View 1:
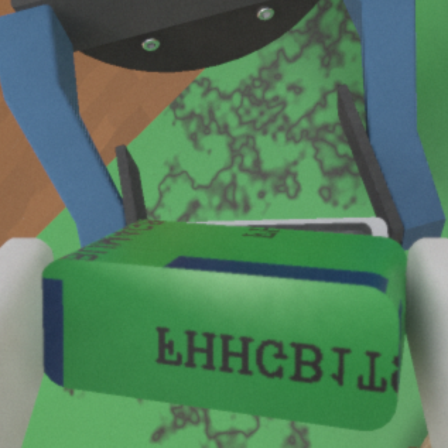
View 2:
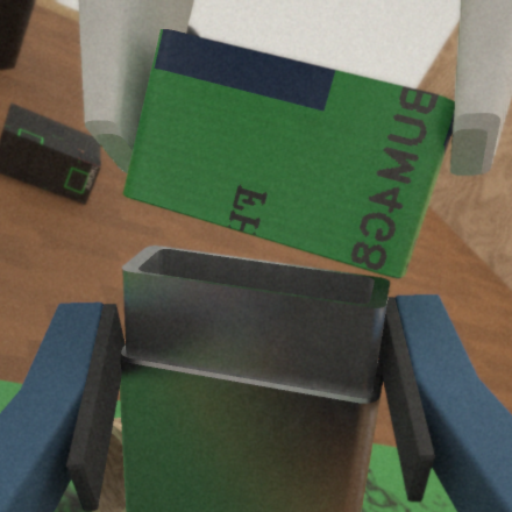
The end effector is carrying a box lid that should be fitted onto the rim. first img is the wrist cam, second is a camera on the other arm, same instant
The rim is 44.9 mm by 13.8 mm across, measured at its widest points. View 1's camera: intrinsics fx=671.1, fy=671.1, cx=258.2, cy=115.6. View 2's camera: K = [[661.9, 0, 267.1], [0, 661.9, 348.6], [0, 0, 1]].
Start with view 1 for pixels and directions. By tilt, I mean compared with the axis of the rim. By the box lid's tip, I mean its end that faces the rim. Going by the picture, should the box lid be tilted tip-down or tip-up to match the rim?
tip-down

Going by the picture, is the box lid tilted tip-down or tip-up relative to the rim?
tip-up

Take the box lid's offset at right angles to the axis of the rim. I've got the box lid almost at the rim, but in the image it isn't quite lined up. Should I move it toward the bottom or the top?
top

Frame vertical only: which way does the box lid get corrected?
Toward the top

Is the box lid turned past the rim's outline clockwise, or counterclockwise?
clockwise

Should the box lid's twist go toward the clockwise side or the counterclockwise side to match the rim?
counterclockwise

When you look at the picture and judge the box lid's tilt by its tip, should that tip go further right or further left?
The tip should go further left.

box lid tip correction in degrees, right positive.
-9
